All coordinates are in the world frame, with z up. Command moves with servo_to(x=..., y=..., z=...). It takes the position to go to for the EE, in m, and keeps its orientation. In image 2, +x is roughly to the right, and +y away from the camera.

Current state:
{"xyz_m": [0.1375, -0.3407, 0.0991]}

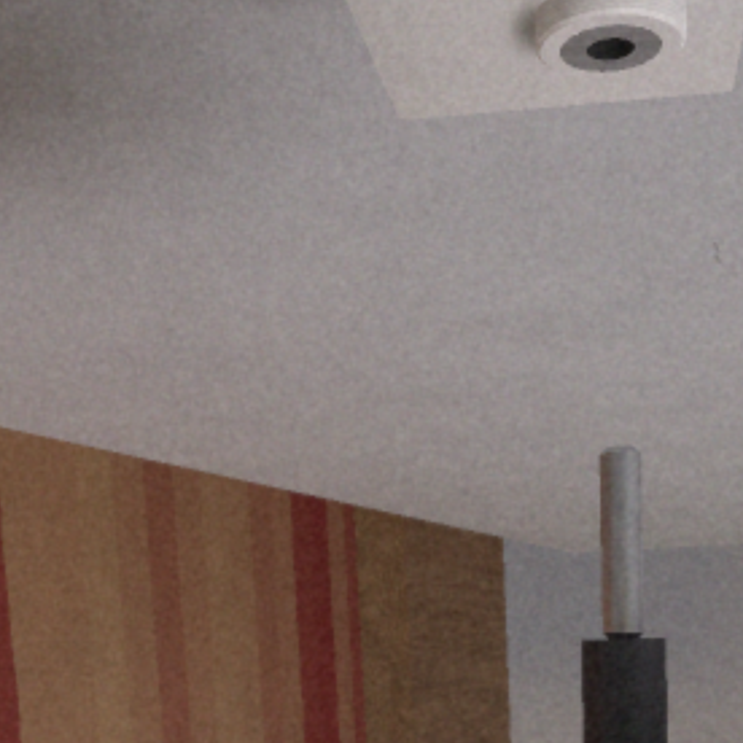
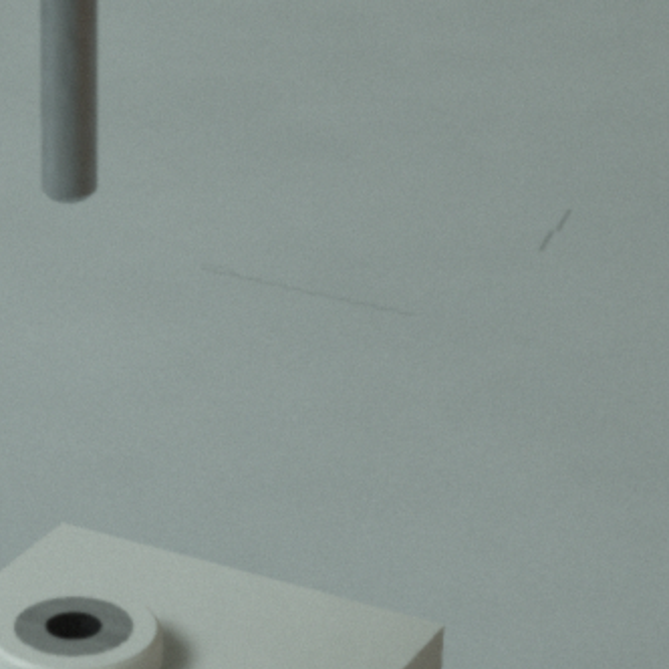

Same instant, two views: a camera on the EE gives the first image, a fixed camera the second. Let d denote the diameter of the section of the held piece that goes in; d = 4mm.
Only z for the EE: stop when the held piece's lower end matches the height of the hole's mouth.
servo_to(x=0.1375, y=-0.3407, z=0.0637)
